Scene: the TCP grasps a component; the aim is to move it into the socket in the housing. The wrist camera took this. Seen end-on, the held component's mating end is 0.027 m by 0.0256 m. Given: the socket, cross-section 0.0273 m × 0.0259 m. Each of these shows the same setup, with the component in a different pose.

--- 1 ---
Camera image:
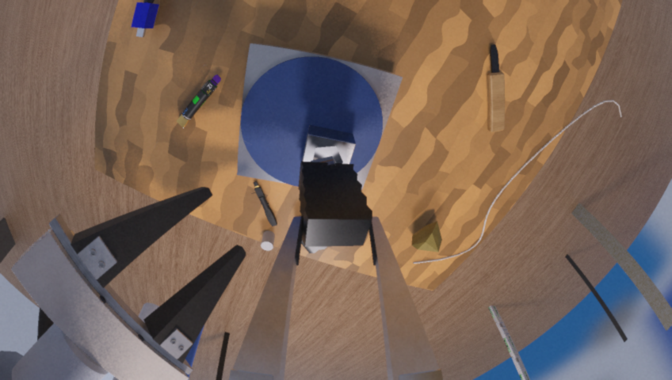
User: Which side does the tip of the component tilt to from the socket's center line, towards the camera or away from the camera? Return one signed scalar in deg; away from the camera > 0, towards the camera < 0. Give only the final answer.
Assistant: -1

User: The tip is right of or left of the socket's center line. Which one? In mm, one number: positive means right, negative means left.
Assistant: -2.7

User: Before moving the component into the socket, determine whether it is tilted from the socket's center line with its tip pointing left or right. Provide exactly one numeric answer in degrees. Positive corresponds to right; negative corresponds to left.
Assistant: -6

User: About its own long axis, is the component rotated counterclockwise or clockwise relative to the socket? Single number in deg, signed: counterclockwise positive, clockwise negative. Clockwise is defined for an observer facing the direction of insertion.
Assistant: 5

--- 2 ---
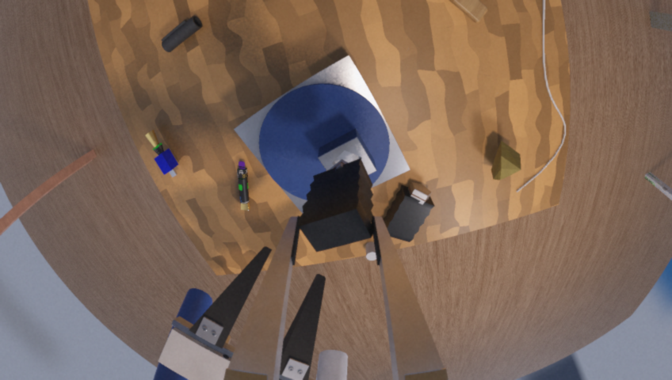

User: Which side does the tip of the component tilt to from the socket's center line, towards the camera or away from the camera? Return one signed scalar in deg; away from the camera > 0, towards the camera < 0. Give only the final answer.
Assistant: 2

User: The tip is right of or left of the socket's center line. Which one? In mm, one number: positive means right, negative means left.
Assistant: -3.6

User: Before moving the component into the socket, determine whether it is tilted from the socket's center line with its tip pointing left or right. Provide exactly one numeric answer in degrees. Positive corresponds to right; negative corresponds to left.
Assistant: 5

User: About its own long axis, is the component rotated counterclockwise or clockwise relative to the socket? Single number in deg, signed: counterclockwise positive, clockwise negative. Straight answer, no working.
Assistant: -5

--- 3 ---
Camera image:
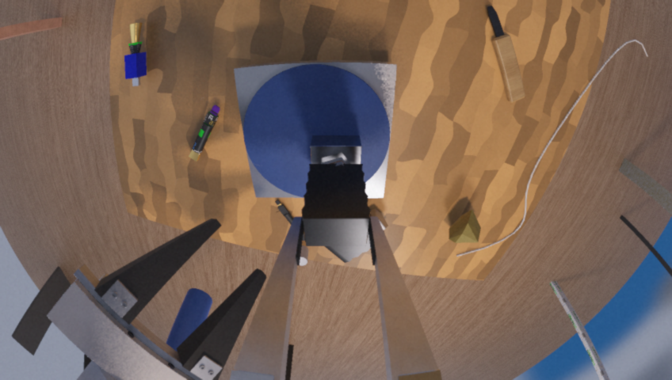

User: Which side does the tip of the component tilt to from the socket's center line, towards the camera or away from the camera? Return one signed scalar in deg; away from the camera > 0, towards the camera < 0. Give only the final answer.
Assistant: 0

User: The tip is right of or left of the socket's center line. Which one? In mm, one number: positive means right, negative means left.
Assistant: 0.0

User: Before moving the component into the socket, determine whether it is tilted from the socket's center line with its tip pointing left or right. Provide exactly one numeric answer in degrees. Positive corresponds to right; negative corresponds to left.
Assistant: 0

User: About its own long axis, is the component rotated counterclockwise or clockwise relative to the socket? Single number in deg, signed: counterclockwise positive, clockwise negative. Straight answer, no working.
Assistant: 0

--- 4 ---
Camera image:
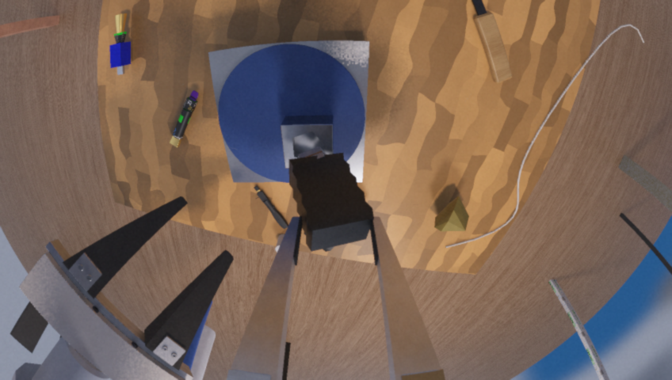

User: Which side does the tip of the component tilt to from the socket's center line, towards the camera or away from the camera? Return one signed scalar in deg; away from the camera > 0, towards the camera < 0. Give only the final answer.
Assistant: -9

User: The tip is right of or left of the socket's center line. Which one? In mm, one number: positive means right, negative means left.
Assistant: 5.5

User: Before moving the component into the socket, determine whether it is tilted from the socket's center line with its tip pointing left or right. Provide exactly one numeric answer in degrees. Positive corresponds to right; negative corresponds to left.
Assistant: -20

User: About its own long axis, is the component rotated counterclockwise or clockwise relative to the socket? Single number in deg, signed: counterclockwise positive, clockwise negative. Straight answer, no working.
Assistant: -5

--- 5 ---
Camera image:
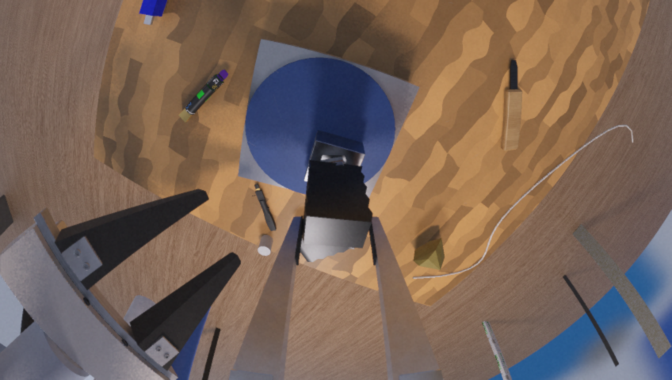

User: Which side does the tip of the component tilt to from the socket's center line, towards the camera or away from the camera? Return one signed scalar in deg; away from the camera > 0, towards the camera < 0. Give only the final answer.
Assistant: -1

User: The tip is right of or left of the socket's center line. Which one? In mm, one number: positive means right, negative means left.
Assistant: -0.1

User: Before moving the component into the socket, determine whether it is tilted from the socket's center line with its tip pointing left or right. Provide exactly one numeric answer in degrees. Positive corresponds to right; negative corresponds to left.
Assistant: -2

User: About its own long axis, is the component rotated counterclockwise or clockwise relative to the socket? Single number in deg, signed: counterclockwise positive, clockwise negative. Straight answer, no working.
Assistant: 9
